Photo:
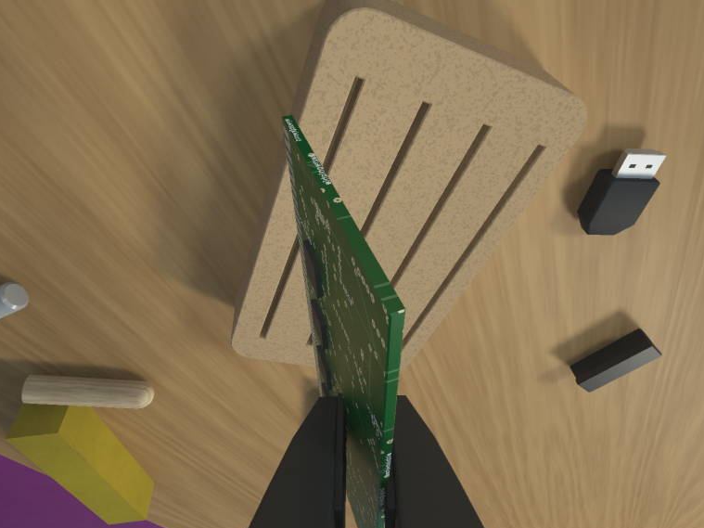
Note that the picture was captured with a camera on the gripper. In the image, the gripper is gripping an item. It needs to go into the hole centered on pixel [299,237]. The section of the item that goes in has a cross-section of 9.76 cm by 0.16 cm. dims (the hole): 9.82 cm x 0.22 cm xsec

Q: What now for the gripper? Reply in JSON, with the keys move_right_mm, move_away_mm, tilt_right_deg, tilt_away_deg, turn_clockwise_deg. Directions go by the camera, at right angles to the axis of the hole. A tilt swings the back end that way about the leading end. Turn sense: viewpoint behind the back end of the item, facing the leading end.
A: {"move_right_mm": -2.6, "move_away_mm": 6.3, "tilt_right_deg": -13, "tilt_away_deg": -1, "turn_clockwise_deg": 23}
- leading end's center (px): [313, 322]
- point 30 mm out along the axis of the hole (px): [301, 310]
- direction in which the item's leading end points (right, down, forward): [-0.33, -0.66, 0.68]
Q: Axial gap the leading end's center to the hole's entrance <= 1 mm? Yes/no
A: no
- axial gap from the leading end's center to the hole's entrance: 40.1 mm
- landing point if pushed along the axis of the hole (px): [307, 220]
